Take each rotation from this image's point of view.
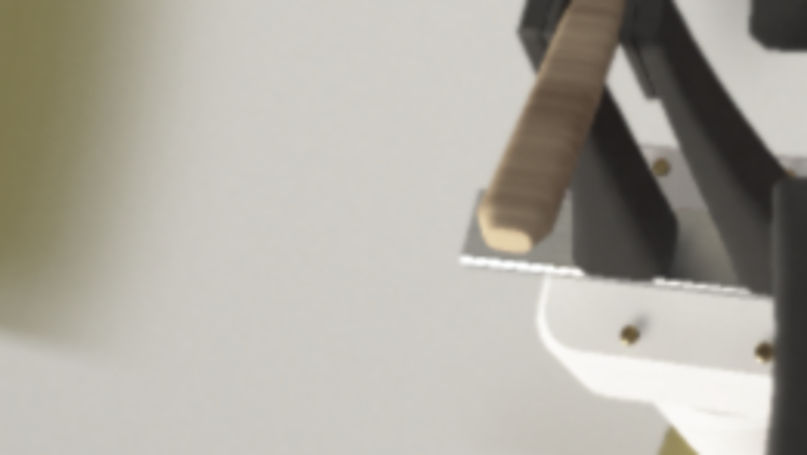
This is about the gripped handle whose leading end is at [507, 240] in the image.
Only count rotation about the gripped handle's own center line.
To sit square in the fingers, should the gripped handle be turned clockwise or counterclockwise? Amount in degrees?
Counterclockwise, 7°

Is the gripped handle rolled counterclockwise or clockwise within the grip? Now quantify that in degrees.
Clockwise, 7°
